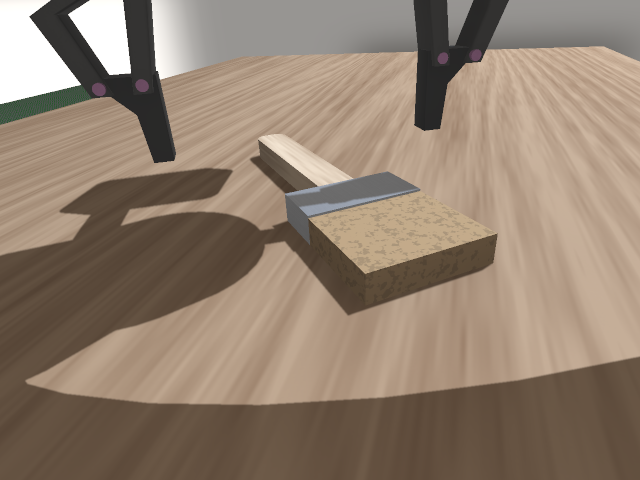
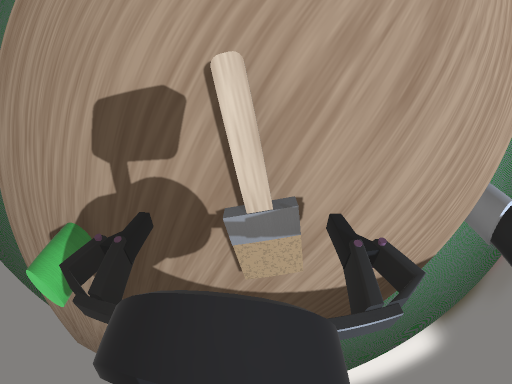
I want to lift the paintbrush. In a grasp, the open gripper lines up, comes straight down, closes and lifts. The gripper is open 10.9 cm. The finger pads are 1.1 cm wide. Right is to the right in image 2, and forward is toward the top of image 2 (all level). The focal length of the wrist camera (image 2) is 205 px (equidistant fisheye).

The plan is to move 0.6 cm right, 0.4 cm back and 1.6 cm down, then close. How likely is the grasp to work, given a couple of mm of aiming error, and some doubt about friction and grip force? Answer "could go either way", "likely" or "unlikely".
unlikely
